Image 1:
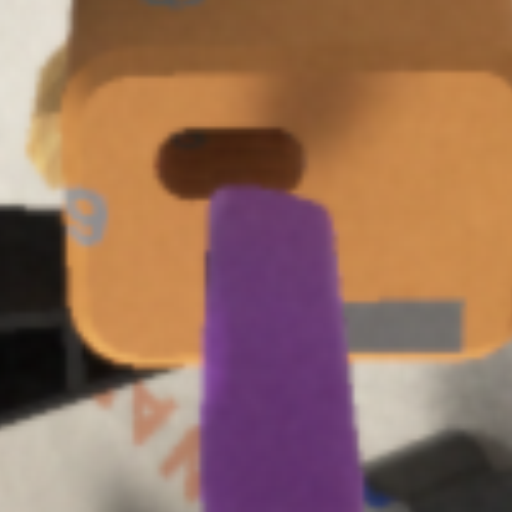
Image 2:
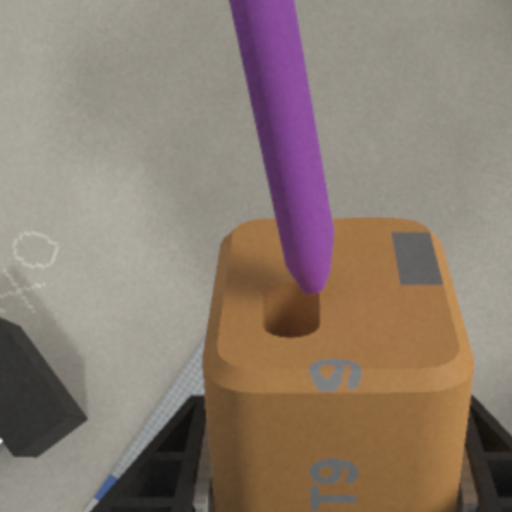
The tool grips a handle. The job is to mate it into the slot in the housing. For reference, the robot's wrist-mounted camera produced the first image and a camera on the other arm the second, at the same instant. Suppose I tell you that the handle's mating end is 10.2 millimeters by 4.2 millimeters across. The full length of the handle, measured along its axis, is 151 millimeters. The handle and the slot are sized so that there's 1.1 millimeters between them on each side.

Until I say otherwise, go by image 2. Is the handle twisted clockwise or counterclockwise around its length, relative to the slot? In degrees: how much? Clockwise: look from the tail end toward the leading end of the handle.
Clockwise, 12 degrees

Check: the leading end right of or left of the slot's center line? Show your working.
Leading end at [316, 279], slot at [291, 308]
Gap along the axis ≈ 1.9 mm
Pushed straight in, it lands at [316, 294]
Its miss has a component of 25.1 px right
Scale that way ≈ 8.94 px/mm
Offset = 25.1 / 8.94 = 2.8 mm
Answer: Right

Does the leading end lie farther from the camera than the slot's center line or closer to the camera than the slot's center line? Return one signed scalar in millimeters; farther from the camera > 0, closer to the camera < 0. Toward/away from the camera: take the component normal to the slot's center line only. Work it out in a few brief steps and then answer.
Image 2: leading end at [316, 279], slot at [291, 308]
Image 1: leading end at [269, 205], slot at [230, 164]
Let g be the gap along the axis, d the offset away from image 2's camera, and s the offset to the right in image 2
s ≈ 2.8 mm
In image 2 it looks 3.2 mm out along the axis: 0.87 g + 0.5 d - 0.01 s = 3.2
In image 1 it looks 3.1 mm across the axis (right is positive): 1.0 d - 0.01 s = 3.1
Solving: g = 1.9 mm, d = 3.1 mm
Answer: 3.1
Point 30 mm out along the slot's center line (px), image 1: [235, 338]
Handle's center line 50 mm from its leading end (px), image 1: [278, 411]
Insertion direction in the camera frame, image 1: [-0.02, -0.60, 0.80]
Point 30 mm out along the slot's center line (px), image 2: [287, 19]
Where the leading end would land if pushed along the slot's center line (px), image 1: [269, 195]

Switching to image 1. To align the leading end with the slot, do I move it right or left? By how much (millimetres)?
Left, 3.0 mm

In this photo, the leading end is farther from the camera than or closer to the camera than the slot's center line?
Farther
